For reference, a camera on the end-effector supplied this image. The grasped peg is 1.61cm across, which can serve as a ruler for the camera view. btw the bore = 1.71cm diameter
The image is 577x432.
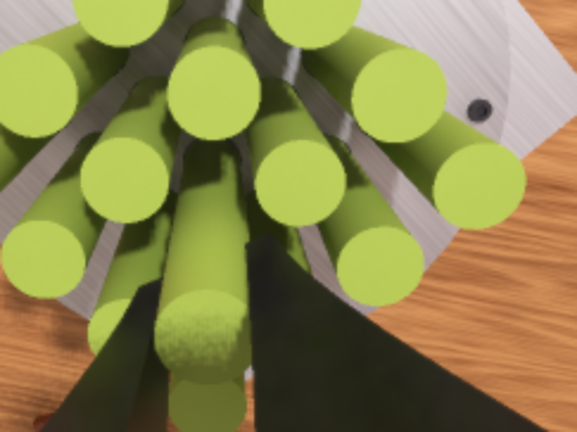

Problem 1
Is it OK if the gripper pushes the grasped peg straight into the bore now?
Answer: Yes. It's lined up and straight, so slide it straight in.
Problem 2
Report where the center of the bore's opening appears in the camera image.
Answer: (212, 162)
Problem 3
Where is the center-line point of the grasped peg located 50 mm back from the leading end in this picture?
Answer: (210, 227)
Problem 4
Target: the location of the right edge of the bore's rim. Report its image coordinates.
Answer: (241, 162)
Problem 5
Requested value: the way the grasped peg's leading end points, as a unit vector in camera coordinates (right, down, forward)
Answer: [0.04, -0.35, 0.94]
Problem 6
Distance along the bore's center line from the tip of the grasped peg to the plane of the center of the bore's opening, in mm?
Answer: Hard to tell when looking along the axis: roughly 0 to 17 mm. A look from the side would settle it.
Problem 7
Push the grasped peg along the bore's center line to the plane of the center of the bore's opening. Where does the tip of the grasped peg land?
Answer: (212, 162)
